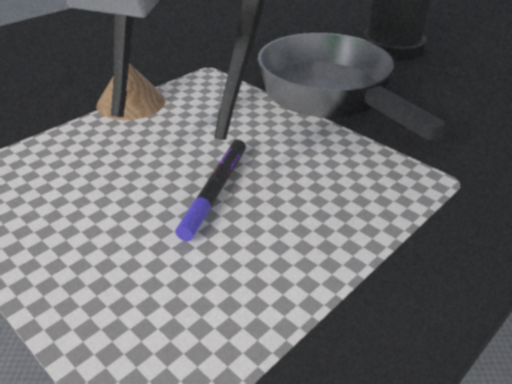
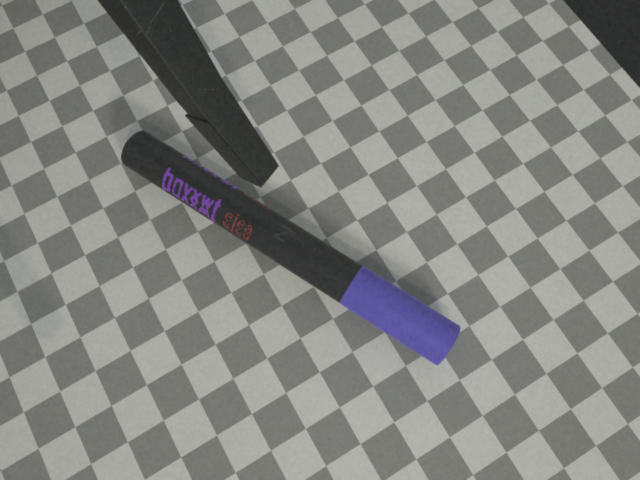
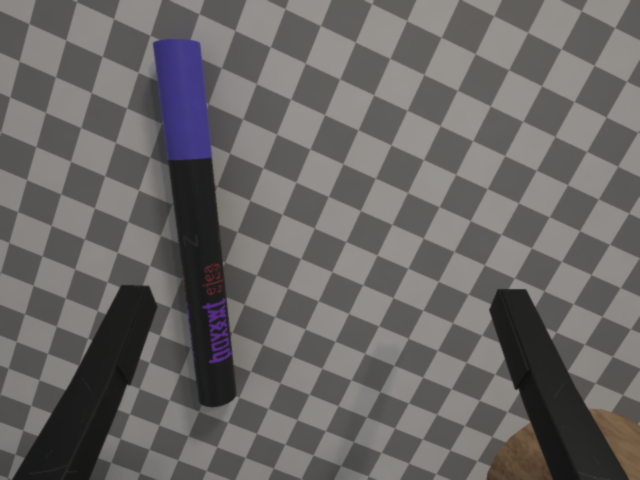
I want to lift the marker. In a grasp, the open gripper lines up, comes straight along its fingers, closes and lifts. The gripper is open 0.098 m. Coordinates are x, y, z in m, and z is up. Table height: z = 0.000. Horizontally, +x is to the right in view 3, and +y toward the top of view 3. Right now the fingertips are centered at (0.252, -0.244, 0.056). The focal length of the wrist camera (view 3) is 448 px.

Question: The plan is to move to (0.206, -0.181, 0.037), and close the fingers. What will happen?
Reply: The fingers miss it, and close on air.

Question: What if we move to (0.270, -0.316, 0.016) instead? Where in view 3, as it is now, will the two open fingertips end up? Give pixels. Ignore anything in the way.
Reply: (246, 425) and (484, 428)

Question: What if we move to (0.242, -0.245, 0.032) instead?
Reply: (150, 272) and (437, 275)
